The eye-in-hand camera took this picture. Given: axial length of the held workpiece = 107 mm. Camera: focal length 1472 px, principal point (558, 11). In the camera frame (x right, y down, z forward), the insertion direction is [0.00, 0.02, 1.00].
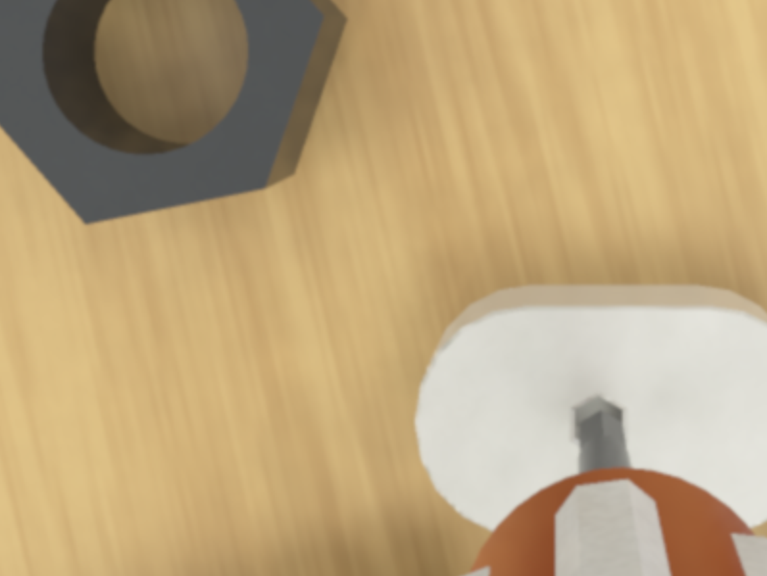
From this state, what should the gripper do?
It's lined up and straight, so slide it straight in.
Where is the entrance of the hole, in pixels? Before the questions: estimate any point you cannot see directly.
(598, 425)
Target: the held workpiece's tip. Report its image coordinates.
(600, 434)
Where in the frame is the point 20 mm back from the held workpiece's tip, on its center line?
(607, 494)
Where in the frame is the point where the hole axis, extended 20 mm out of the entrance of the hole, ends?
(604, 483)
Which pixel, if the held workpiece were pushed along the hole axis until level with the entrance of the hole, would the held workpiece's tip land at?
(599, 425)
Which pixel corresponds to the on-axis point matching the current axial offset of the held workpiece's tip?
(599, 433)
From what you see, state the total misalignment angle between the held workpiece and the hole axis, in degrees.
0
